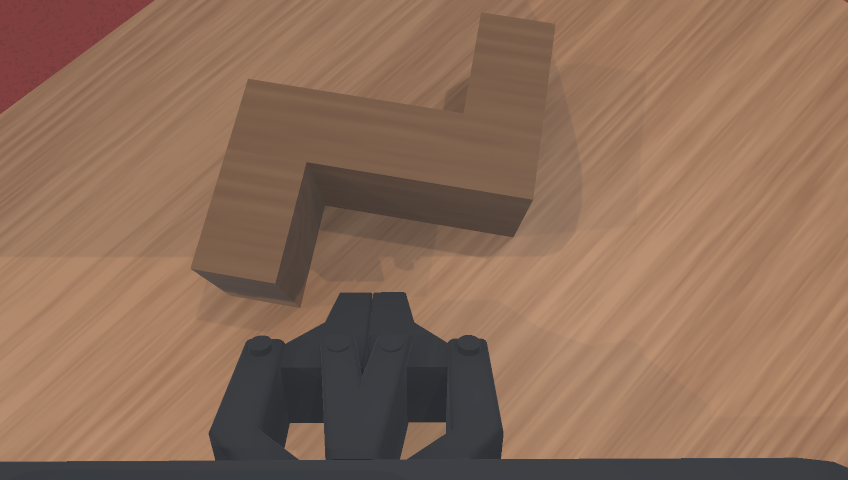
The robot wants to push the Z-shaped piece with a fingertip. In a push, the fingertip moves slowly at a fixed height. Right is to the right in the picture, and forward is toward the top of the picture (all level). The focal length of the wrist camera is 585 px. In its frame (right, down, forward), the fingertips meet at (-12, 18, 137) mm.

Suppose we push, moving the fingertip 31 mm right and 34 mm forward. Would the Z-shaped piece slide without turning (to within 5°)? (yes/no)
no

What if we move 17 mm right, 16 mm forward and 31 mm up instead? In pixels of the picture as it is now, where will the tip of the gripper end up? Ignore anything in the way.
(452, 209)
